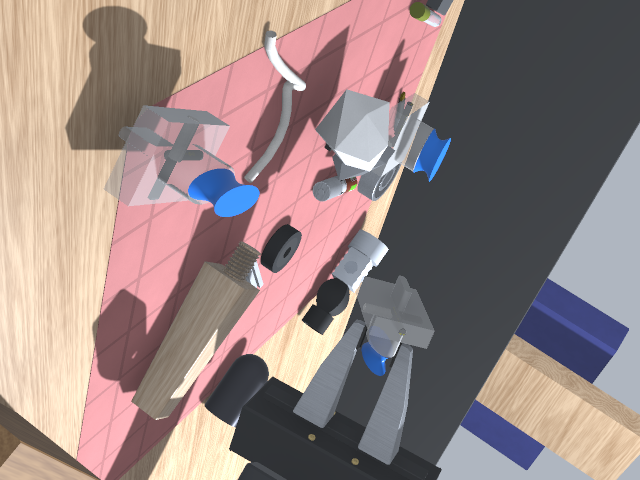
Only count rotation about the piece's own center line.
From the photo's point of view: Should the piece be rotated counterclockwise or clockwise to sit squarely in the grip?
clockwise
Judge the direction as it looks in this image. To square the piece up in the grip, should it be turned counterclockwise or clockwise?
clockwise
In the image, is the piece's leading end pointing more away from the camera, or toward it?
toward
